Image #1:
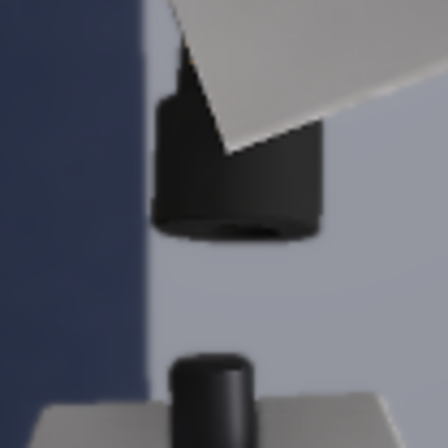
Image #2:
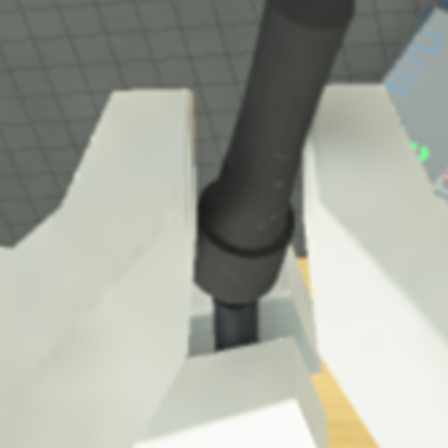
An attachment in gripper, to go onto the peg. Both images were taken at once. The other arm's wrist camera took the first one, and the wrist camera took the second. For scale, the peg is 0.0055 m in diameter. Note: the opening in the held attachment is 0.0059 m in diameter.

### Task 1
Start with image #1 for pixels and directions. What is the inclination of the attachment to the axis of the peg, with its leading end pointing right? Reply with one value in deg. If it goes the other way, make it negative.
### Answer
-4
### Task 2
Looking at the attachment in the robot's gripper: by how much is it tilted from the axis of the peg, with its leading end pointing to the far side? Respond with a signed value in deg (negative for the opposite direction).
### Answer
-12
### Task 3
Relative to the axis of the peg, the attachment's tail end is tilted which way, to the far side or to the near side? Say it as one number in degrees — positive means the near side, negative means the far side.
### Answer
-12
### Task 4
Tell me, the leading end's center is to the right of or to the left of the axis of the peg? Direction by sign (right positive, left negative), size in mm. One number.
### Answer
1.9
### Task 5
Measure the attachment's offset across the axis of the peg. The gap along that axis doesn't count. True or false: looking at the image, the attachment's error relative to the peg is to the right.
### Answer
True
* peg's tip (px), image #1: (210, 357)
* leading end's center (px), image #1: (236, 232)
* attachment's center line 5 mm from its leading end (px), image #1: (238, 155)
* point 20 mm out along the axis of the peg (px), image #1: (200, 46)
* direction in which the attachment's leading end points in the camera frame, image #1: [-0.03, 0.96, -0.29]
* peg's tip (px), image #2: (235, 294)
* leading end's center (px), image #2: (232, 261)
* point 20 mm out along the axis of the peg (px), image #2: (232, 170)
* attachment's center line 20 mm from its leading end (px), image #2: (268, 141)
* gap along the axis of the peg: 7.9 mm
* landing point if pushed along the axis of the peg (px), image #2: (233, 308)
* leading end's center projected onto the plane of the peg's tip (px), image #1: (240, 356)
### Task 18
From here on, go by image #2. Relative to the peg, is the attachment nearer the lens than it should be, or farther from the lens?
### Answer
Nearer
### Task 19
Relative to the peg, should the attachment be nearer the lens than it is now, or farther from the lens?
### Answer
Farther
